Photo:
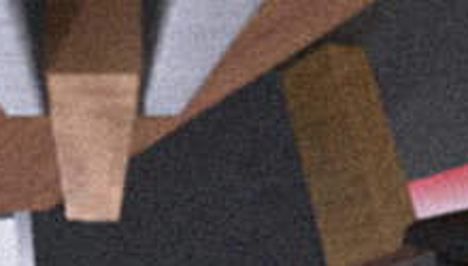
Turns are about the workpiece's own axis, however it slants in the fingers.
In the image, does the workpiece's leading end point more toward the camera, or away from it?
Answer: away
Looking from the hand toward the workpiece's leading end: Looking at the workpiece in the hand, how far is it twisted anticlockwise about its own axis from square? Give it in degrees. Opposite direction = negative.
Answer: 0
